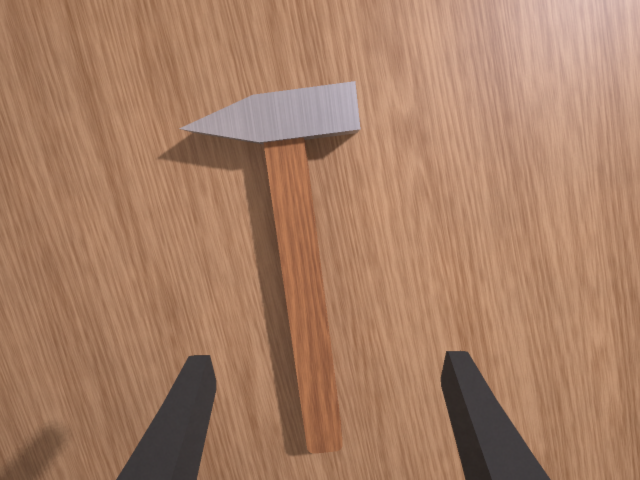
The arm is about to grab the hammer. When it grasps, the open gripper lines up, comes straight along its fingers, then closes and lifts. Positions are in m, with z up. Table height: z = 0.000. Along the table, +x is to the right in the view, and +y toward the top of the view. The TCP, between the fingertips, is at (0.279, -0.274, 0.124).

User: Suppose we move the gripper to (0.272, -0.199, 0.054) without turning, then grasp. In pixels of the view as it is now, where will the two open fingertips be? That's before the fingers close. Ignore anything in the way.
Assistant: (232, 111) and (386, 107)

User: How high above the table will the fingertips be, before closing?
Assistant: 0.054 m

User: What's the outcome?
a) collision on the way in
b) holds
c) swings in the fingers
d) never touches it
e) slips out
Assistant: d
